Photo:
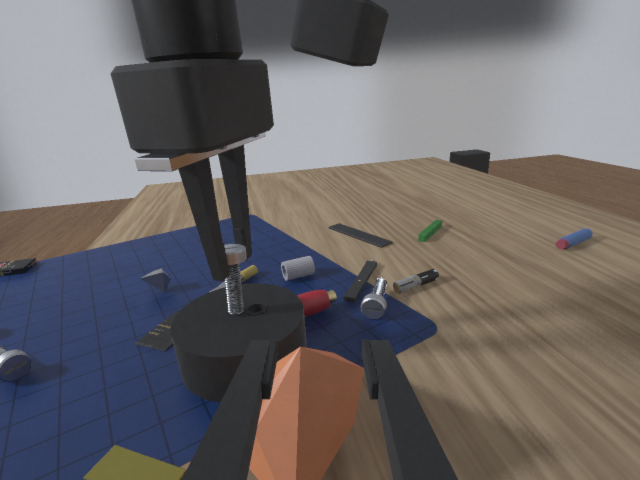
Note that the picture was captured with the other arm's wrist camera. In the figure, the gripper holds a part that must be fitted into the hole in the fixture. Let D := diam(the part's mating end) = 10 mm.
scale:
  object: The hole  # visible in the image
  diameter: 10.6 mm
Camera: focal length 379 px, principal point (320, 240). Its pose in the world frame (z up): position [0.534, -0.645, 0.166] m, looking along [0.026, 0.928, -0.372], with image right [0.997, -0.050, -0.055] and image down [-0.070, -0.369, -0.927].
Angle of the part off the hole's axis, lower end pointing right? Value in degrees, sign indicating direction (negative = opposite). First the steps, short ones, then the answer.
Lower end at (236, 311)
30 mm back along its center line: (232, 268)
If it were straight, that would be at (229, 270)
The difference has a component of 2.6 px right
At about 1.65 px/mm, that's 2.6 / 1.65 = 1.6 mm
Its rear end leans asin(1.6 / 30) = 3° that way, so its lower end points left
Answer: -3

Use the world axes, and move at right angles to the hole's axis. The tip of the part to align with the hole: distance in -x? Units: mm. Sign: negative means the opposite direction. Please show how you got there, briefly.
Move right ≈ 12.8 mm, along [0.98, 0.20, 0.00]
Move away from the camera ≈ 0.9 mm, along [-0.20, 0.98, 0.00]
x: 12.8 × 0.98 + 0.9 × -0.2 = 12.4 mm
Answer: -12.4

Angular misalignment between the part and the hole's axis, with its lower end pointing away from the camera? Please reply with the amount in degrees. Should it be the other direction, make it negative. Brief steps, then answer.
If it were straight, the part would be seen about 59° from end-on
It's seen about 63° from end-on
Its rear end leans 63 - 59 = 4° away from the camera, so its lower end points towards the camera
Answer: -4

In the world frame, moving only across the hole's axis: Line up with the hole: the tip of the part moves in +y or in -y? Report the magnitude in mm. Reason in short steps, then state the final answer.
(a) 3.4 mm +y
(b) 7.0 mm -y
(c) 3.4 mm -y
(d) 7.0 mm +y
Move right ≈ 12.8 mm, along [0.98, 0.20, 0.00]
Move away from the camera ≈ 0.9 mm, along [-0.20, 0.98, 0.00]
y: 12.8 × 0.2 + 0.9 × 0.98 = 3.4 mm
Answer: a

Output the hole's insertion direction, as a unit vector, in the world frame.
[0.00, 0.00, -1.00]

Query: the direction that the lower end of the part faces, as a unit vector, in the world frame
[-0.04, -0.09, -1.00]

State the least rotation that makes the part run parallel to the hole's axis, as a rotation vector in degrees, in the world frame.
[5, -2, 0]

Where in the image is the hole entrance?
(256, 307)

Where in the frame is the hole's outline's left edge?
(247, 309)

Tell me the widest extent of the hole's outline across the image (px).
16 px

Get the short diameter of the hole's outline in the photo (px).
8 px

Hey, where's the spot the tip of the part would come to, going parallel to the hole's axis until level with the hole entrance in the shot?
(236, 312)
